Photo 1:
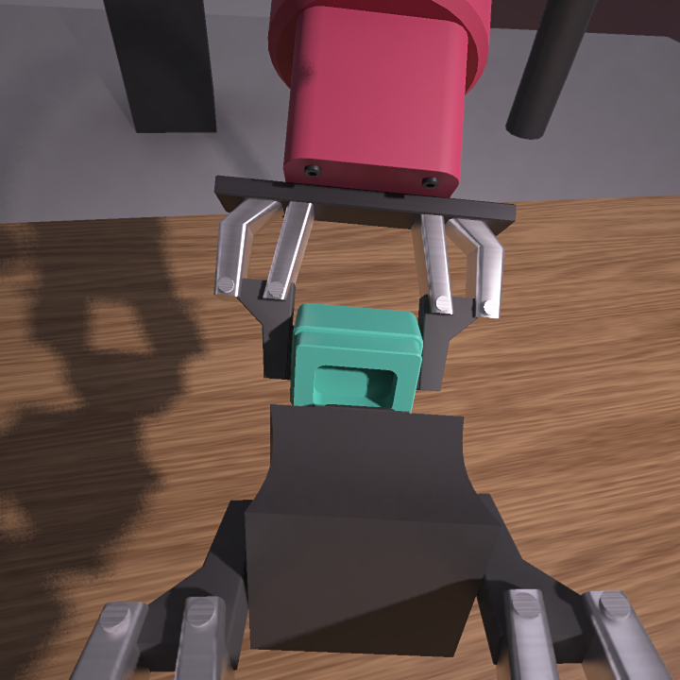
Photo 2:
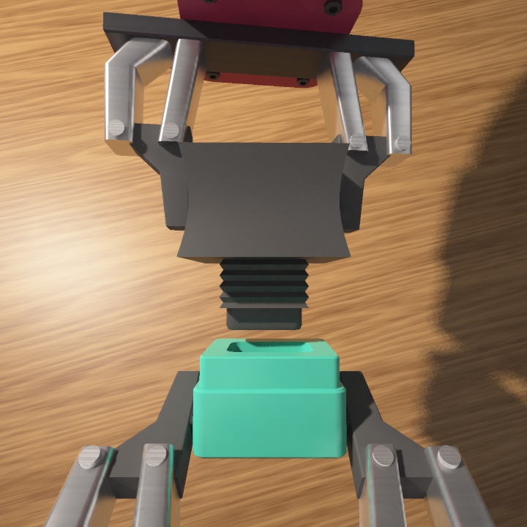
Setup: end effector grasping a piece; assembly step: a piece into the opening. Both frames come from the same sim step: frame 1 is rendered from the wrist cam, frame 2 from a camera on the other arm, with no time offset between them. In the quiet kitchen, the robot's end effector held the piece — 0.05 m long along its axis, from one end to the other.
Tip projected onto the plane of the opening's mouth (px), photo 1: (357, 414)
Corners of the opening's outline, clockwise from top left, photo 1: (315, 364), (399, 370), (391, 413), (312, 407)
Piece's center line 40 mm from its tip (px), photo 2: (264, 199)
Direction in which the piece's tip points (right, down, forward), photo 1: [0.00, -0.49, 0.87]
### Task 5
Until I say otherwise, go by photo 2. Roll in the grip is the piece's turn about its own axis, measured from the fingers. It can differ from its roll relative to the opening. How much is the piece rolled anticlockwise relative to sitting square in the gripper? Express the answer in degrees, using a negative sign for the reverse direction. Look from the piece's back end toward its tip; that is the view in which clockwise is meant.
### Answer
-7
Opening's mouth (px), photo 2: (269, 346)
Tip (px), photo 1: (357, 424)
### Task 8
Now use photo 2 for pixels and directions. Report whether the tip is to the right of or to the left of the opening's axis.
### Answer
Left
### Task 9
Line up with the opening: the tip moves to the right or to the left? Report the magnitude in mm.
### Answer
Right, 2 mm
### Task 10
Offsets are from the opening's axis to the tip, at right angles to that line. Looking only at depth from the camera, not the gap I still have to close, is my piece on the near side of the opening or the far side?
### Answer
It's on the far side.
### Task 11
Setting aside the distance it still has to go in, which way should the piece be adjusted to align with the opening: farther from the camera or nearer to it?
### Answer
Nearer
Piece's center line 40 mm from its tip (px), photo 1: (361, 548)
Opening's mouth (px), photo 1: (354, 389)
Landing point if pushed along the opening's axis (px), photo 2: (264, 340)
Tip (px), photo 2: (264, 326)
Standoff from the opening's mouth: 4 mm
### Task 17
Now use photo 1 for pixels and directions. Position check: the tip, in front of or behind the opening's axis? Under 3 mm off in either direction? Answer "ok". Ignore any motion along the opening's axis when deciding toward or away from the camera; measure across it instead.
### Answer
Behind
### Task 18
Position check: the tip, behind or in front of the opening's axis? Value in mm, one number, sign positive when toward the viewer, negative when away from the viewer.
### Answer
-9
